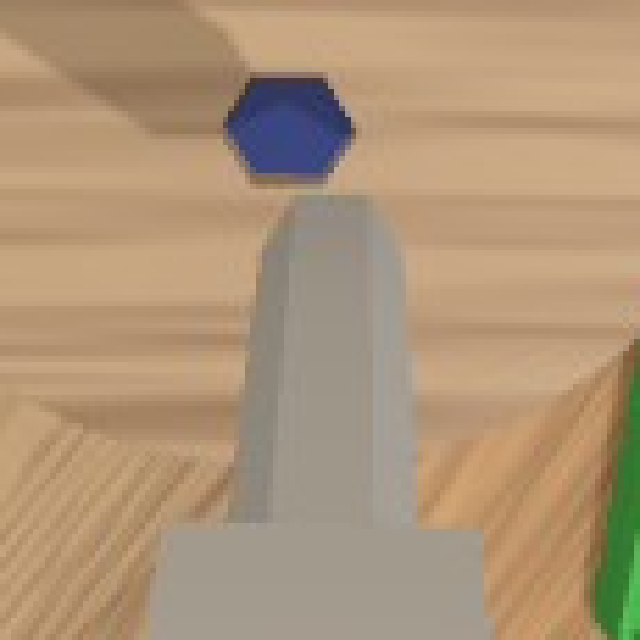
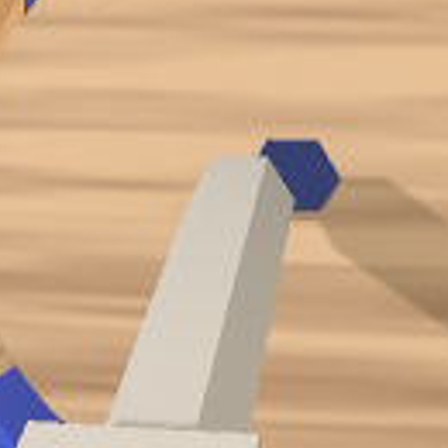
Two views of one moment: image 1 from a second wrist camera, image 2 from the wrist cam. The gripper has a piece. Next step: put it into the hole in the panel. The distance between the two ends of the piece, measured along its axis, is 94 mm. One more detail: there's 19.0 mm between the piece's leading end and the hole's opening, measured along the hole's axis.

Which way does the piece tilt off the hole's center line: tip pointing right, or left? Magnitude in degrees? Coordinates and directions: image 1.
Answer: 1° right
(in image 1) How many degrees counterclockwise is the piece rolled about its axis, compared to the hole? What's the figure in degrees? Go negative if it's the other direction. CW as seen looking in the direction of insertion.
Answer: 0
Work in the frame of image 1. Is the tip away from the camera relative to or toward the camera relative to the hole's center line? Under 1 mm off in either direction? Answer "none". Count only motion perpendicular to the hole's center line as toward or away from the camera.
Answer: Away
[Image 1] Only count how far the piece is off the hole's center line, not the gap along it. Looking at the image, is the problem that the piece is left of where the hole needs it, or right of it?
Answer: It's right of it.
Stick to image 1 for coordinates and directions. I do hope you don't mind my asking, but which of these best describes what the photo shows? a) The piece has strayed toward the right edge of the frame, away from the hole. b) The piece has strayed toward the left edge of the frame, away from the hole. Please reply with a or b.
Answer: a
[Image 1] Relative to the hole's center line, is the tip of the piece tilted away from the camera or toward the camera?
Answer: Away
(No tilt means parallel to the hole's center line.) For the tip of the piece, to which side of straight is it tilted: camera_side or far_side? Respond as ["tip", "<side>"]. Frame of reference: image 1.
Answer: ["tip", "far_side"]
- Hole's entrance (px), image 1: (287, 131)
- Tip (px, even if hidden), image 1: (331, 251)
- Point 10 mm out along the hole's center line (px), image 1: (285, 169)
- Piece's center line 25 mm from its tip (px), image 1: (327, 366)
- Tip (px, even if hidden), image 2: (242, 197)
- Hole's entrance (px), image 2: (293, 180)
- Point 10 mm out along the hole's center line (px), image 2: (286, 205)
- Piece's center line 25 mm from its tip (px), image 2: (216, 288)
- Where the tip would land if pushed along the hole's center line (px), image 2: (260, 149)
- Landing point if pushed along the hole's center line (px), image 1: (332, 172)
